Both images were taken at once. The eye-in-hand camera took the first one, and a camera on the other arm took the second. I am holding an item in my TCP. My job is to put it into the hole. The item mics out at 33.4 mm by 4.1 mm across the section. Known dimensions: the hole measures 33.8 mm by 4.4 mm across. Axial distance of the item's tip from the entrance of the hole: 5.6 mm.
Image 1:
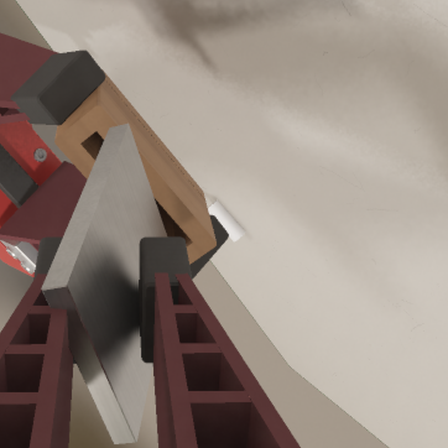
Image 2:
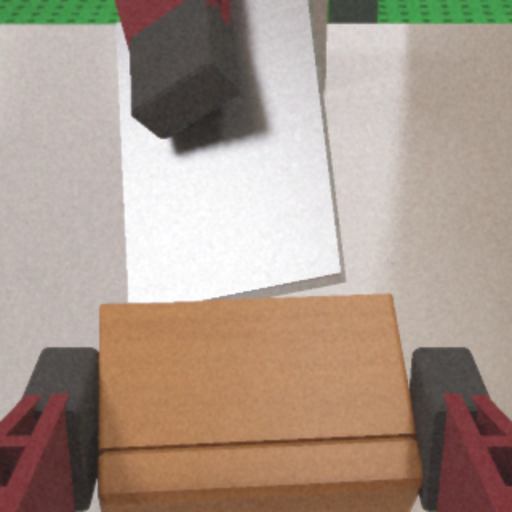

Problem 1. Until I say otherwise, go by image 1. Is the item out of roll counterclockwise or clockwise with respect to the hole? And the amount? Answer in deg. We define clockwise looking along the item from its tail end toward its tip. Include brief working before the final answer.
Across its tip, its midline runs from (135, 198) to (153, 194)
Matched to the hole, that would run from (136, 201) to (151, 191)
So it's rolled about 21° clockwise
Final answer: Clockwise, 21°
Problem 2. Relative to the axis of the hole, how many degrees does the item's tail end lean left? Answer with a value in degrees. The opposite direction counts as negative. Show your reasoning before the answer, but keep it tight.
Tip at (144, 196)
50 mm back along its center line: (96, 356)
If it were straight, that would be at (156, 328)
The difference has a component of 62.7 px left
At about 6.39 px/mm, that's 62.7 / 6.39 = 9.8 mm
Its tail end leans asin(9.8 / 50) = 11° that way, so its tip points right
Final answer: +11
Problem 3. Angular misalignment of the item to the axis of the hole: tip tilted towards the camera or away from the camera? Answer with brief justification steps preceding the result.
Tip at (144, 196)
50 mm back along its center line: (96, 356)
If it were straight, that would be at (156, 328)
The difference has a component of 28.1 px away from the camera
At about 5.28 px/mm, that's 28.1 / 5.28 = 5.3 mm
Its tail end leans asin(5.3 / 50) = 6° that way, so its tip points towards the camera
Final answer: Towards
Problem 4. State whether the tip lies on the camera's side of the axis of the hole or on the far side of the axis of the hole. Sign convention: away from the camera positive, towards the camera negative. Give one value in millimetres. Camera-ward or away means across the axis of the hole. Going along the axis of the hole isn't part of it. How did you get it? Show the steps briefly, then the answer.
Image 1: tip at (144, 196), hole at (138, 194)
Image 2: tip at (236, 299), hole at (246, 322)
Let g be the gap along the axis, d the offset away from image 1's camera, and s the offset to the right in image 1
s ≈ 1.1 mm
In image 1 it looks 0.4 mm out along the axis: 0.4 g + 0.92 d - 0.01 s = 0.4
In image 2 it looks 3.6 mm out along the axis: 0.84 g + 0.26 d - 0.47 s = 3.6
Solving: g = 5.5 mm, d = -1.9 mm
Final answer: -1.9
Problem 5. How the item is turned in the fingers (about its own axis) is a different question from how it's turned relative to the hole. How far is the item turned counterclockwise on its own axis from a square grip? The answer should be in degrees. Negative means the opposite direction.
+19
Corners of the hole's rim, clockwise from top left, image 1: (80, 143), (96, 130), (193, 242), (177, 253)
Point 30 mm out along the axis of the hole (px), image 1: (143, 260)
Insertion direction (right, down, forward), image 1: [-0.02, -0.50, 0.86]
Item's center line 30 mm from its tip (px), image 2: (221, 125)
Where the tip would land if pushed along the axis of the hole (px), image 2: (238, 330)
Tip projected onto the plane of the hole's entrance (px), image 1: (143, 185)
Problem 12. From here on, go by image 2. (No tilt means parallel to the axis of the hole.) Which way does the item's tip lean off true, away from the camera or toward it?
Away
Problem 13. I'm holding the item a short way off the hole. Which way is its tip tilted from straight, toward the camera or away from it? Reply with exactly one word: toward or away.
away
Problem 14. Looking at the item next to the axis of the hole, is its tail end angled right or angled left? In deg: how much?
0°
